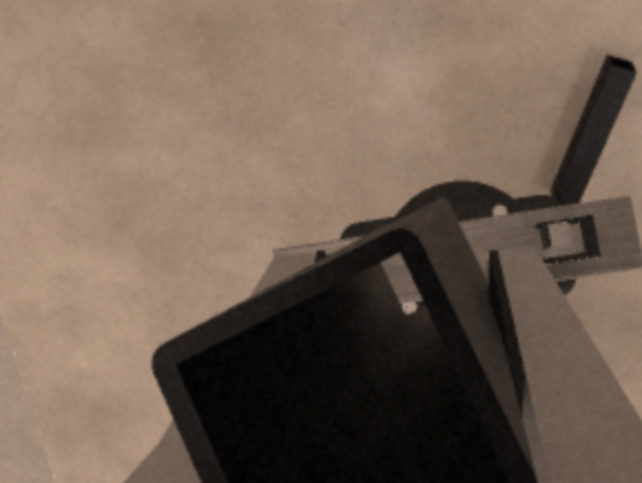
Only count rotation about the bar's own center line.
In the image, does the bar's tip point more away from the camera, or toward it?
Away
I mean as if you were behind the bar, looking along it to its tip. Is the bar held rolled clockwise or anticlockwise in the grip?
Anticlockwise
